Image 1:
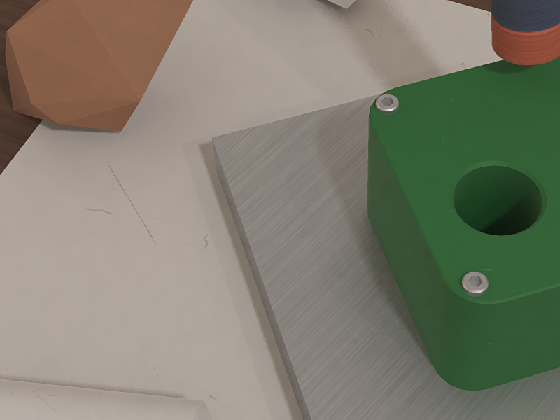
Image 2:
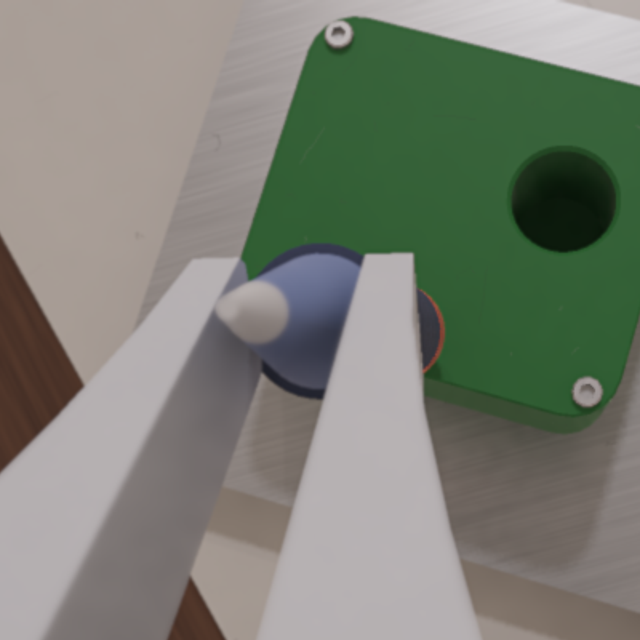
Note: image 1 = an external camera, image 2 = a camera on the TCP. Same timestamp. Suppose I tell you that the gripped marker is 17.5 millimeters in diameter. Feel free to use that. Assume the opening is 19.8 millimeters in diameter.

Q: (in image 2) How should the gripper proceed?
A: Swing the gripped marker's top 9° toward the top of the picture, pivoting on its bottom. Shift the gripped marker 30.4 mm right and 26.4 mm toward the top of the picture. Then slide it straight in.
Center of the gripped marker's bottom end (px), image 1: (529, 45)
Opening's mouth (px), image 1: (497, 197)
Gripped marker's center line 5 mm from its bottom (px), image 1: (529, 28)
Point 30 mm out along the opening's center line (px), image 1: (512, 106)
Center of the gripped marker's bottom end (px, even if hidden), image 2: (396, 332)
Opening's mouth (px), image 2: (563, 200)
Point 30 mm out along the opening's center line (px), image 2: (570, 142)
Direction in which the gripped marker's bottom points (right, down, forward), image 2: [0.07, -0.03, 1.00]
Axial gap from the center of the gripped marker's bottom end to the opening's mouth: 8.4 mm
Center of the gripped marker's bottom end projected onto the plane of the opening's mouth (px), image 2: (401, 340)
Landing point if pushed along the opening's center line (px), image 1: (525, 70)
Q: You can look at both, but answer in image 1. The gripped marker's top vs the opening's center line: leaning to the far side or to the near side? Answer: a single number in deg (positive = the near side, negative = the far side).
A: -6
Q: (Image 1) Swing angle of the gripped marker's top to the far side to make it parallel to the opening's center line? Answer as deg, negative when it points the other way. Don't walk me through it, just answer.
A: -6
